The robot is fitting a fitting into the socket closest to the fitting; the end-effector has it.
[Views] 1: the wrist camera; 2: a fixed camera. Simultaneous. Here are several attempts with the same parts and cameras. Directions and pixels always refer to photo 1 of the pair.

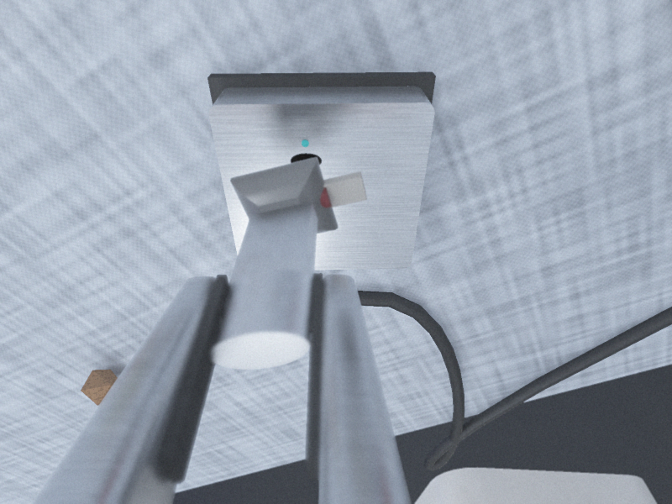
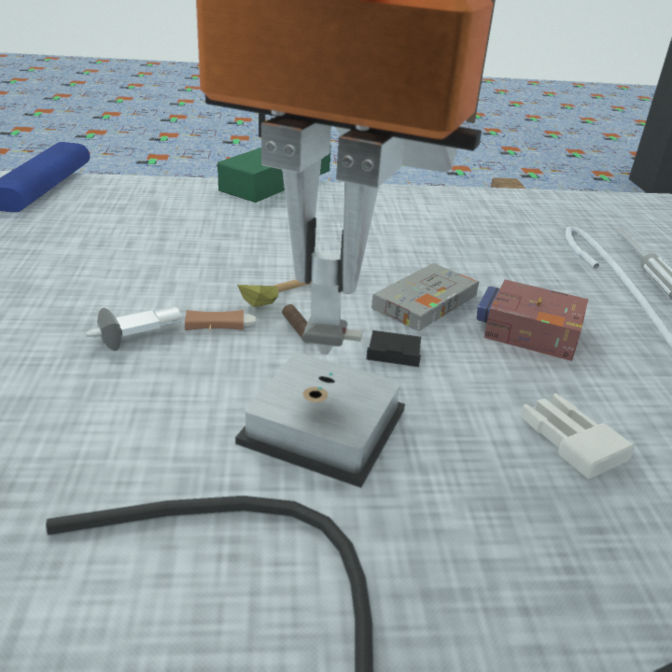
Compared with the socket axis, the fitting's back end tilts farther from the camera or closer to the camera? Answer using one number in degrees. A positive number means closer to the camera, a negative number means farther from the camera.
-1

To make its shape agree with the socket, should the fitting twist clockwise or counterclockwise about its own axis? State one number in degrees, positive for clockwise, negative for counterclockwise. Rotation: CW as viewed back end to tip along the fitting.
14

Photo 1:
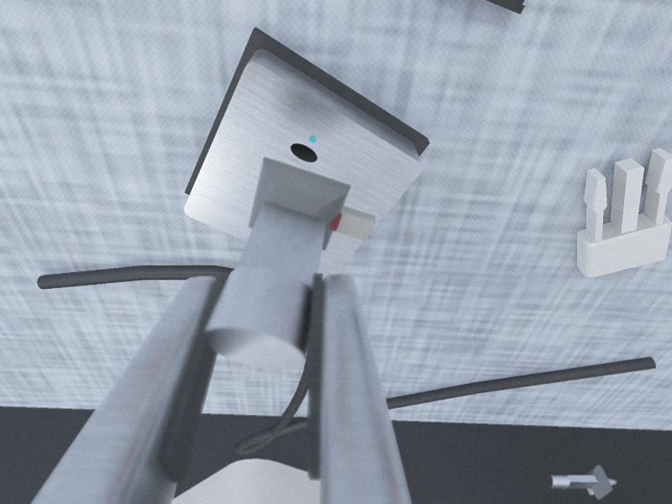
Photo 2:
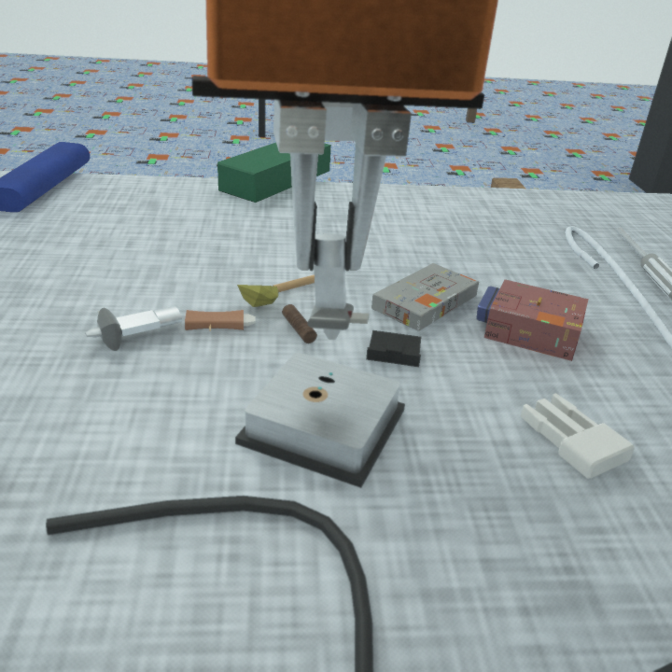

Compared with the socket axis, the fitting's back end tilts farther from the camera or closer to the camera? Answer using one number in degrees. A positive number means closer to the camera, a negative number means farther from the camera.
2

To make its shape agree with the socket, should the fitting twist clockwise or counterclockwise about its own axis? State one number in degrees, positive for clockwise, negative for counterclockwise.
14

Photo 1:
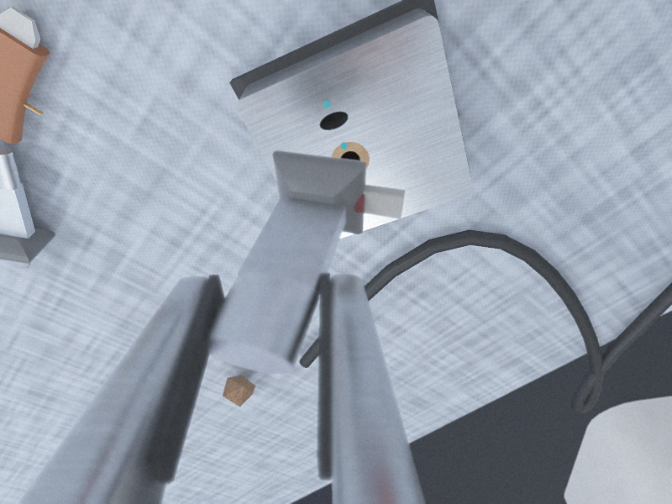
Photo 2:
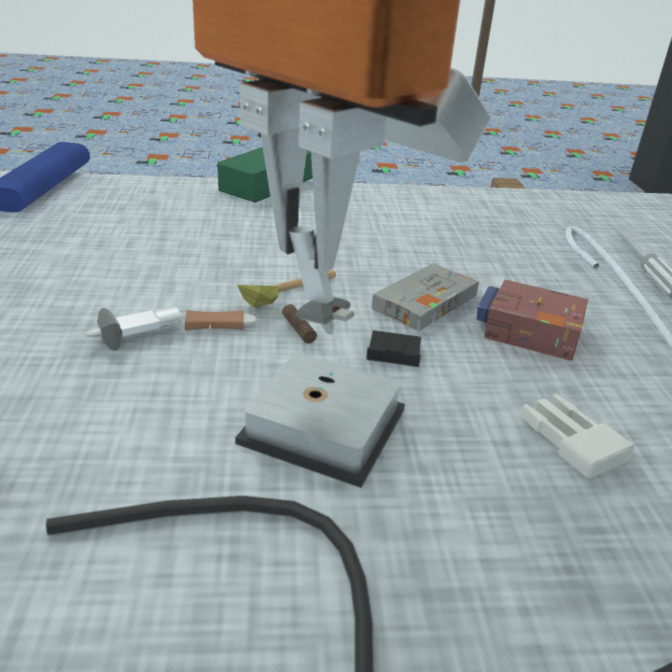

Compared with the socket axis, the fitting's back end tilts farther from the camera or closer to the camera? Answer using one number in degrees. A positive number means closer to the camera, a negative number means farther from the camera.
-8

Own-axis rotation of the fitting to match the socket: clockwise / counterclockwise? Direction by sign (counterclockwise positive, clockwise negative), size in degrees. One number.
22

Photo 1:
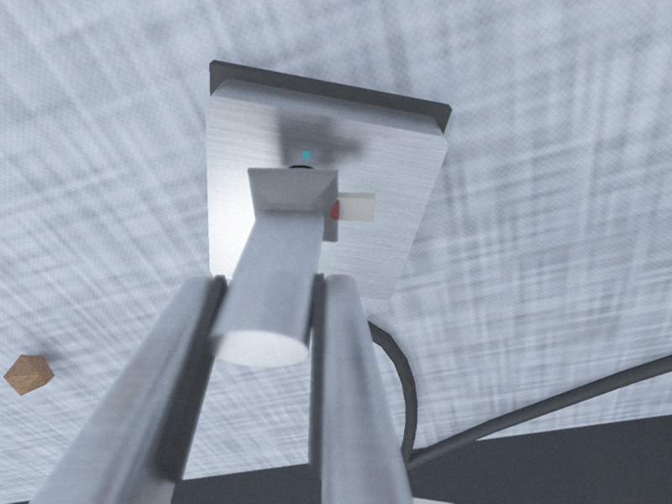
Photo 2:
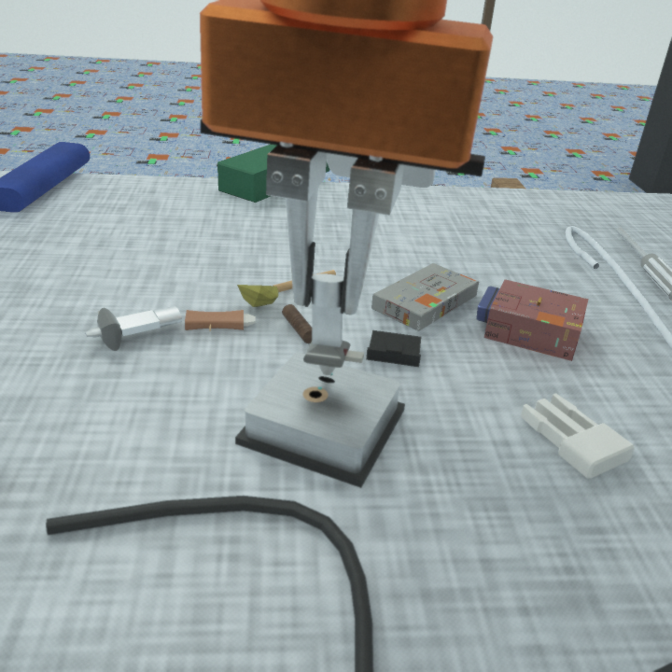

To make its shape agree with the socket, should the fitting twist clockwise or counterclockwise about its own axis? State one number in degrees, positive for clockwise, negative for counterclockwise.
10

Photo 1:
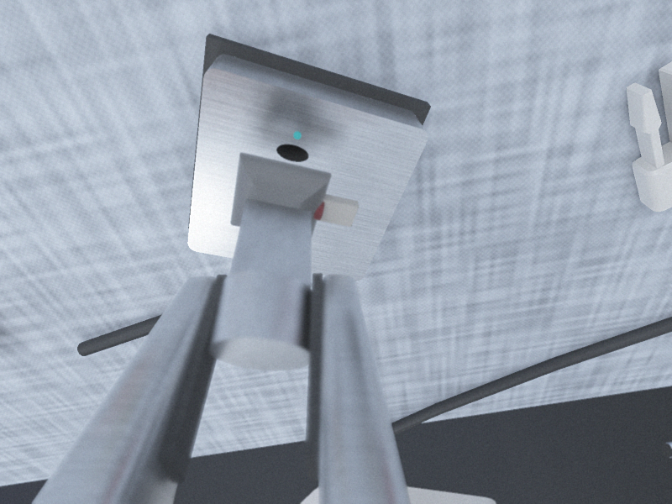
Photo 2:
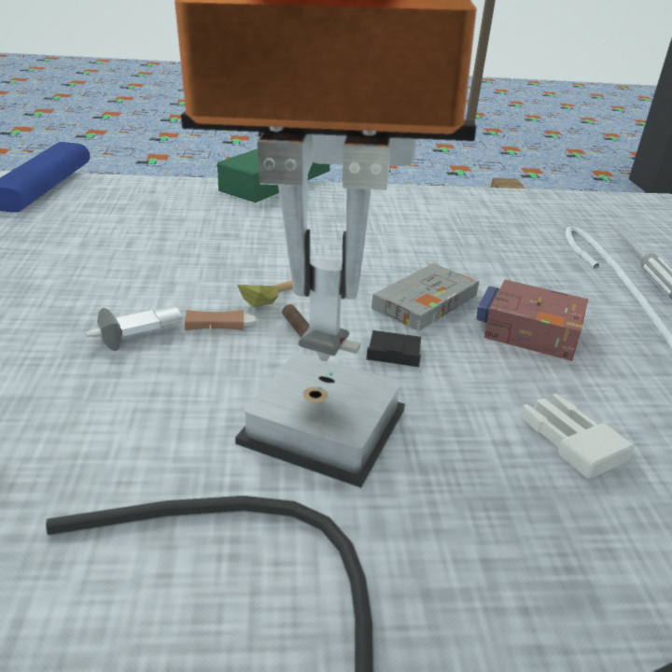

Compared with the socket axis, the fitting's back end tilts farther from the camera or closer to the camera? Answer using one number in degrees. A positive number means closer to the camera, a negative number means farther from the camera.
-3

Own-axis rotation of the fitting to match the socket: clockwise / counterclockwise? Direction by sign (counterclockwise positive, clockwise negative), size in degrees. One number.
-1

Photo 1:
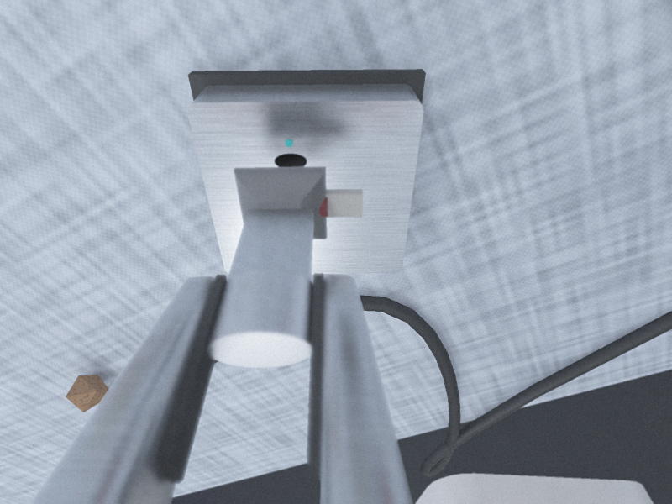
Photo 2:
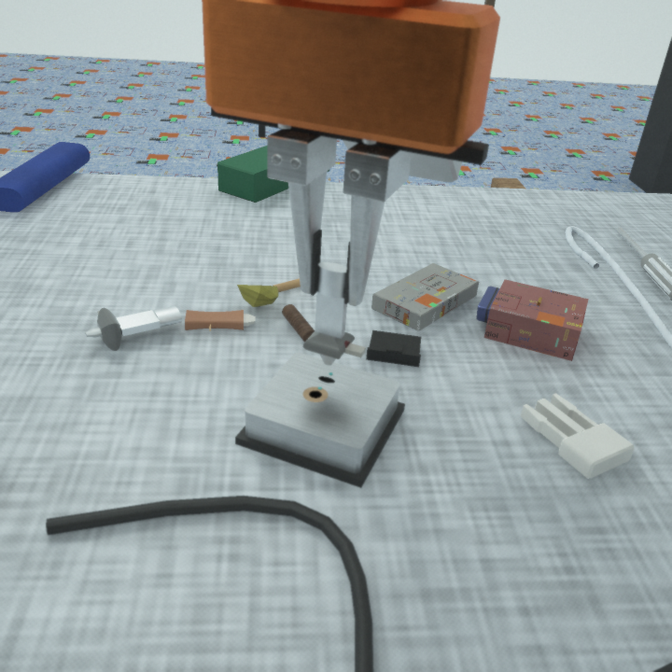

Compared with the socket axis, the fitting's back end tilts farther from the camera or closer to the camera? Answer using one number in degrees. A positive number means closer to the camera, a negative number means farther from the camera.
0

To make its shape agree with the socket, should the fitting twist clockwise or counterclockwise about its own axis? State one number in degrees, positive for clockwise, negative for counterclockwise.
0
